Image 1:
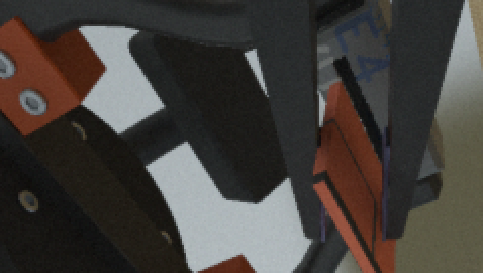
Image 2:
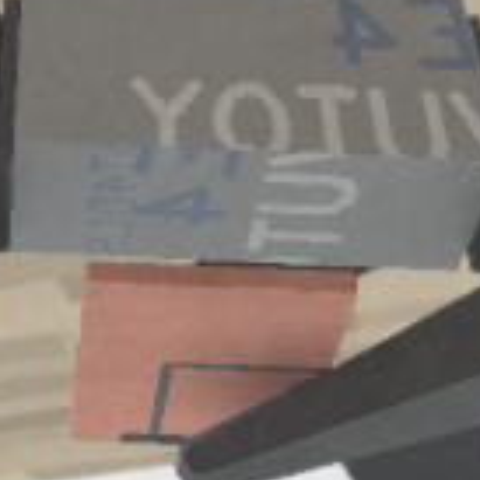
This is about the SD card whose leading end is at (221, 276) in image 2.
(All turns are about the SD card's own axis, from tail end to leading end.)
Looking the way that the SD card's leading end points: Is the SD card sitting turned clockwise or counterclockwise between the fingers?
Counterclockwise

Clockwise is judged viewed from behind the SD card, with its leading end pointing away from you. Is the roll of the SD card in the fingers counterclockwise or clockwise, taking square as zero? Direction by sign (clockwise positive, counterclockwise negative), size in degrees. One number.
-26

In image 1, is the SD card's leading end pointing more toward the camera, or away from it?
Away

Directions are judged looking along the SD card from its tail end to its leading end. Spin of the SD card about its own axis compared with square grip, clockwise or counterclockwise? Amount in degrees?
Counterclockwise, 26°

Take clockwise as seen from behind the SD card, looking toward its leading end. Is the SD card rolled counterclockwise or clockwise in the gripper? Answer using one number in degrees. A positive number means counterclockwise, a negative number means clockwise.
26
